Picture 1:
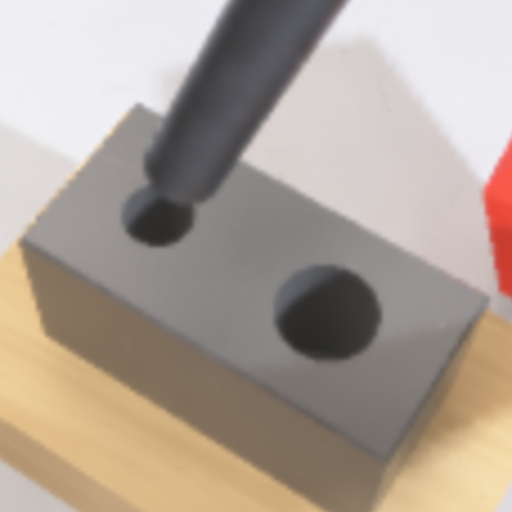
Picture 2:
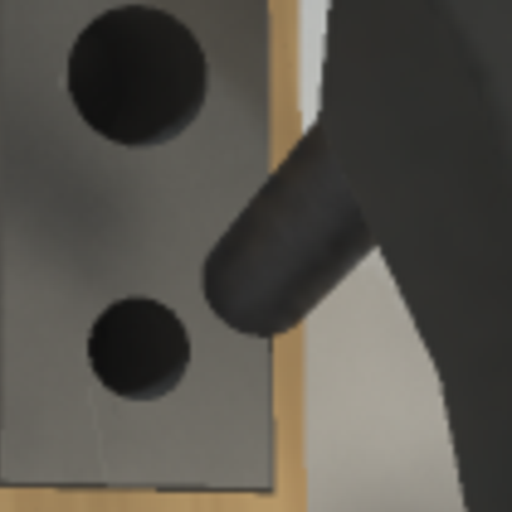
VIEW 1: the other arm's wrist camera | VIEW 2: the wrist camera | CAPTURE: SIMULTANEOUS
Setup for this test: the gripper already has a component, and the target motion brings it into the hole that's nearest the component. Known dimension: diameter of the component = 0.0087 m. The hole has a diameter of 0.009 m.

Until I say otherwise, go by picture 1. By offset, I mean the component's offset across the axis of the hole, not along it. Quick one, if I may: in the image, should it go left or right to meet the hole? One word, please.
left
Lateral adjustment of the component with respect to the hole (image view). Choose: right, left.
Left
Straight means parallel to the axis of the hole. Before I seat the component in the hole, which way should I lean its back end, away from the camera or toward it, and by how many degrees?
Away from the camera, by 6 degrees.
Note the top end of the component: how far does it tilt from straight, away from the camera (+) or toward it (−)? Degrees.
-6°
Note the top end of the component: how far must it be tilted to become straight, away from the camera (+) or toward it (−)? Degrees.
6°
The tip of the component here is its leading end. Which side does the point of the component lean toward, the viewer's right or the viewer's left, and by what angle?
The viewer's left, 17°
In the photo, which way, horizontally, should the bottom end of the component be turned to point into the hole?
Right
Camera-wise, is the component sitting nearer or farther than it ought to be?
nearer
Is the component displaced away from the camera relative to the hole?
No
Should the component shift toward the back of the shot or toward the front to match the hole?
Toward the back
